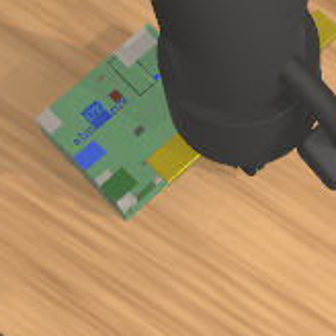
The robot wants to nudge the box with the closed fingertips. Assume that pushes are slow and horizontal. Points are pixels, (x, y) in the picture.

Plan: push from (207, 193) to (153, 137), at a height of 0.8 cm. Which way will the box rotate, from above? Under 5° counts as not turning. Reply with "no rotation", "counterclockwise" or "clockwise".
no rotation
